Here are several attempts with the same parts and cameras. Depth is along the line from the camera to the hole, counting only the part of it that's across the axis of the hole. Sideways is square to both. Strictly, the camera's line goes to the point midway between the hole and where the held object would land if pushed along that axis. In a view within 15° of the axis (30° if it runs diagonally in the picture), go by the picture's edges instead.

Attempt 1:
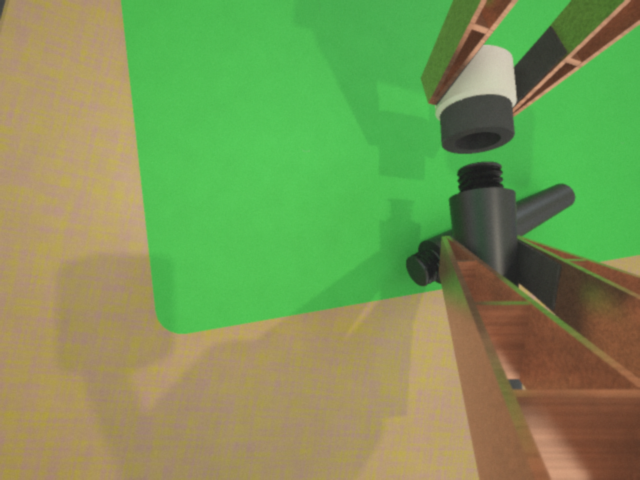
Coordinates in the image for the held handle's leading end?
(479, 168)

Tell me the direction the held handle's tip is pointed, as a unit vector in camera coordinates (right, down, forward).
[-0.01, -0.99, 0.16]

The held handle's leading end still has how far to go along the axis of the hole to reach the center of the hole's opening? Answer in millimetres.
11 mm

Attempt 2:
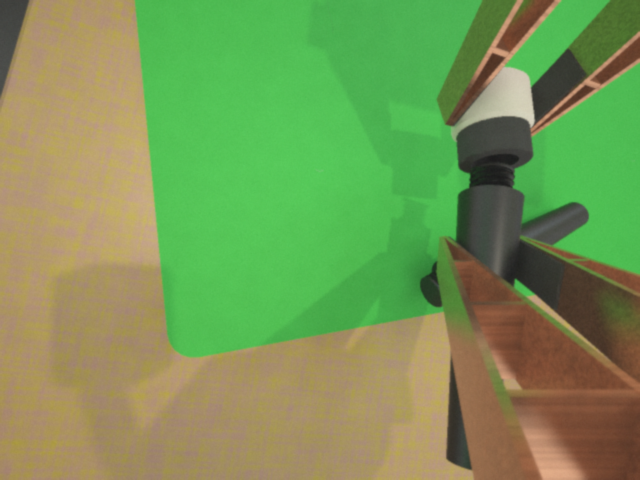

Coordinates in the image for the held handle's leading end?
(492, 170)

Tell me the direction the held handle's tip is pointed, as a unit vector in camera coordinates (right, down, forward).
[0.17, -0.96, 0.22]

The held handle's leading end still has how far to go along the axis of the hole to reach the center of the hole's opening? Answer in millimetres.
2 mm

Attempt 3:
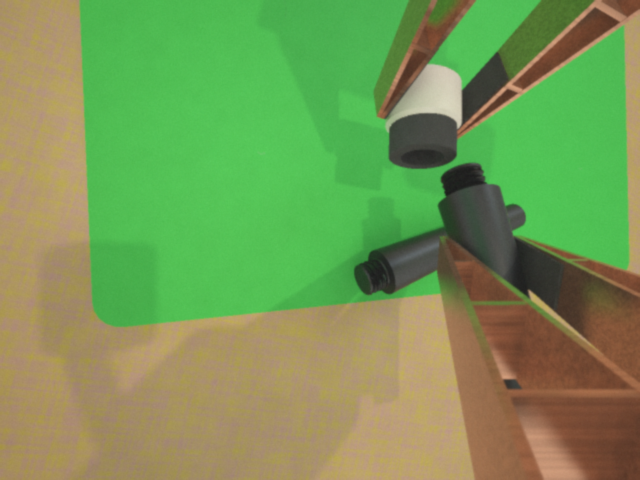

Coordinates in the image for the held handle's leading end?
(460, 172)

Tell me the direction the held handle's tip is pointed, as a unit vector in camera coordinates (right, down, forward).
[-0.16, -0.94, 0.29]

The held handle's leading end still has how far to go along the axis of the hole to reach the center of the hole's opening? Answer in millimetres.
5 mm

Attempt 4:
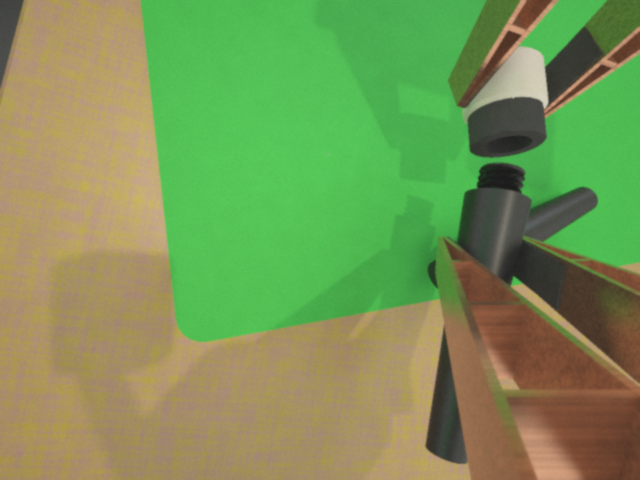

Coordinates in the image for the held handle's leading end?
(502, 170)

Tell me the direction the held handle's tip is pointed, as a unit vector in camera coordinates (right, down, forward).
[0.24, -0.97, 0.10]

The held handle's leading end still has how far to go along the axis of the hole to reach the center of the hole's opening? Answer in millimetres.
9 mm

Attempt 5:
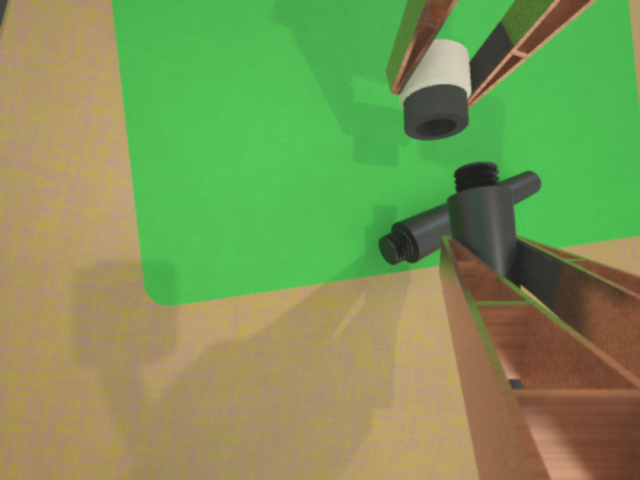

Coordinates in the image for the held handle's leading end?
(475, 169)

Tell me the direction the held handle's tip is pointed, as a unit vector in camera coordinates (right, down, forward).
[-0.03, -0.98, 0.20]

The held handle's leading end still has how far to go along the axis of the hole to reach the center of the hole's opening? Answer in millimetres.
21 mm

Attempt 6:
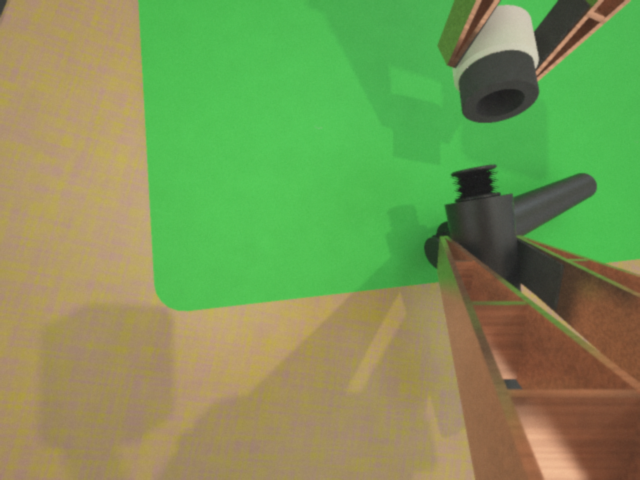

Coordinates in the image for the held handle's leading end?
(472, 168)

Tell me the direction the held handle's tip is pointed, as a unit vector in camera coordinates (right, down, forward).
[-0.17, -0.98, -0.05]

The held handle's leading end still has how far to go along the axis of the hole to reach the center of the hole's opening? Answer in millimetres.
24 mm

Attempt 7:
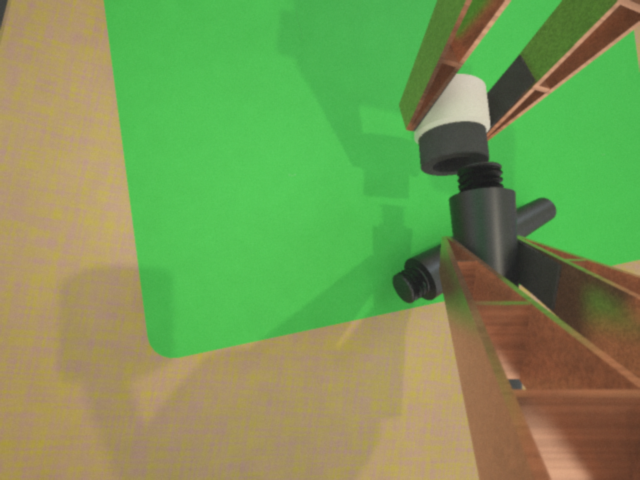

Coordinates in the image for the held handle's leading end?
(479, 168)

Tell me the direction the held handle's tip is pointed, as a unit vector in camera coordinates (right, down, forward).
[-0.01, -0.99, 0.16]

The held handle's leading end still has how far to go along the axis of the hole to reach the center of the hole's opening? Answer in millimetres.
4 mm

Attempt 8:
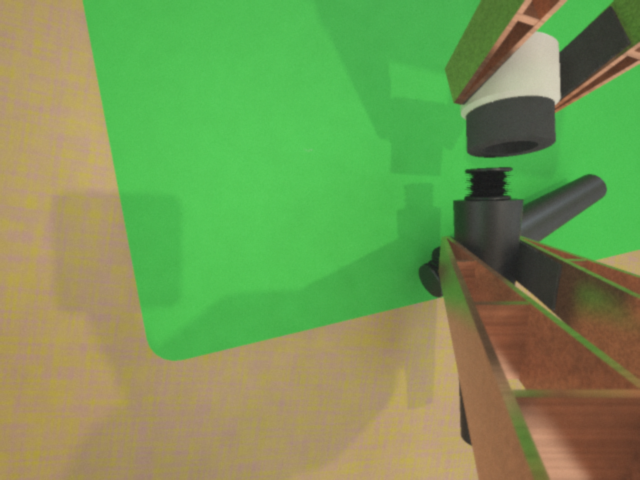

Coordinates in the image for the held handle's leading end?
(488, 168)

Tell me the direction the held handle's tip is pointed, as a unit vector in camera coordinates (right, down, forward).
[-0.03, -0.99, -0.14]

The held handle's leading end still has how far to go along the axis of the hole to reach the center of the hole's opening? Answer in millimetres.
4 mm
